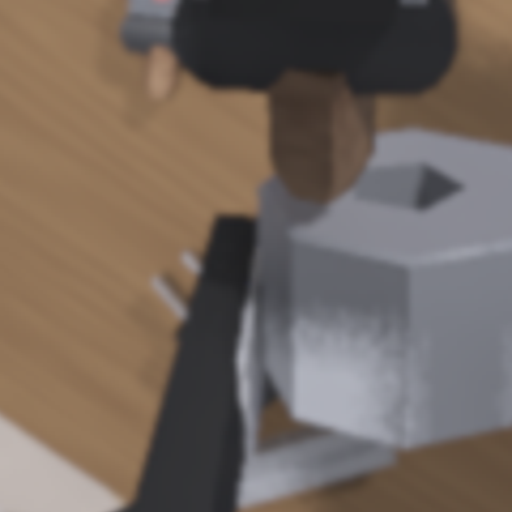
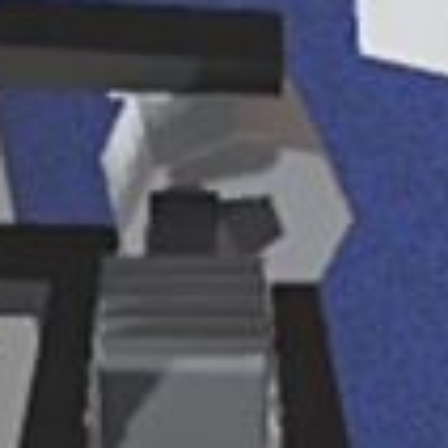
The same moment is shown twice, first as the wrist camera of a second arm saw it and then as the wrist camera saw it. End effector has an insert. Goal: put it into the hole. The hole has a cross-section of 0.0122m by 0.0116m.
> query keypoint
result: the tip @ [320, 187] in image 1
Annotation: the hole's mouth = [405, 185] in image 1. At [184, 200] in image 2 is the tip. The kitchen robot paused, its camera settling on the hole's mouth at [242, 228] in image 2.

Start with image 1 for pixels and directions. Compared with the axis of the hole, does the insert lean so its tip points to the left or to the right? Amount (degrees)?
Right, 1°
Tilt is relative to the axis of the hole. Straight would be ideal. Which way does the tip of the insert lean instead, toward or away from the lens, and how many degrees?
Away from the lens, 10°
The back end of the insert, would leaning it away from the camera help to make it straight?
Yes
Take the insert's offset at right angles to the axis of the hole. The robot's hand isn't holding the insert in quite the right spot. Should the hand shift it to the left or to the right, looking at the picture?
It should shift it to the right.
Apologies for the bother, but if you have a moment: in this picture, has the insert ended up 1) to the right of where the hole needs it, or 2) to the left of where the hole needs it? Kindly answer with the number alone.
2
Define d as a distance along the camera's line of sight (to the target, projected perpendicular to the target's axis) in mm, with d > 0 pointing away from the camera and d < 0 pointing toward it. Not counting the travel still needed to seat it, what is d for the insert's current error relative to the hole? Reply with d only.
-8.4
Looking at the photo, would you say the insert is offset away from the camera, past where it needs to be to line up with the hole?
No
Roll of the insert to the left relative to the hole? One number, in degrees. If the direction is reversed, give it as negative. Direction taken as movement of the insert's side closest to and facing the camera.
0
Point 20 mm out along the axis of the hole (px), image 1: [410, 2]
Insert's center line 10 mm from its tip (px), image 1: [318, 100]
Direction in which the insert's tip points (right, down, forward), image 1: [-0.02, 0.90, 0.43]
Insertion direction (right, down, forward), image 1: [-0.03, 0.96, 0.27]
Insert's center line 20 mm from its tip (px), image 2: [184, 296]
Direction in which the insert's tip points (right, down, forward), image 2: [-0.01, -0.43, 0.90]
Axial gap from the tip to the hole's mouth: 3.5 mm
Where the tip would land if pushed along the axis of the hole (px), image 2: [179, 185]
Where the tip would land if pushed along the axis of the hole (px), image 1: [320, 219]
